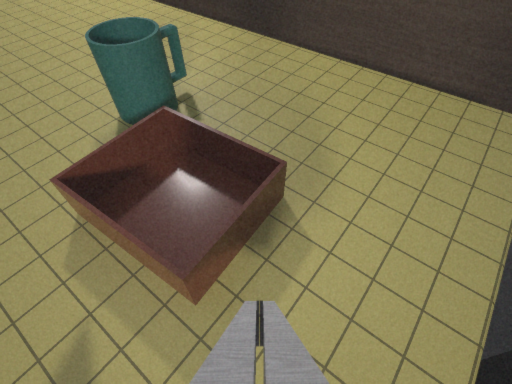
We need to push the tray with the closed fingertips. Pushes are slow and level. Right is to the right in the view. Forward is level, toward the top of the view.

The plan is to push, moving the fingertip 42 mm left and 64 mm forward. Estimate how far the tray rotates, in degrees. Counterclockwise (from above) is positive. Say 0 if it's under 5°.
0

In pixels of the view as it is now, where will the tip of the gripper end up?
(201, 223)

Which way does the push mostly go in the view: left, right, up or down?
up
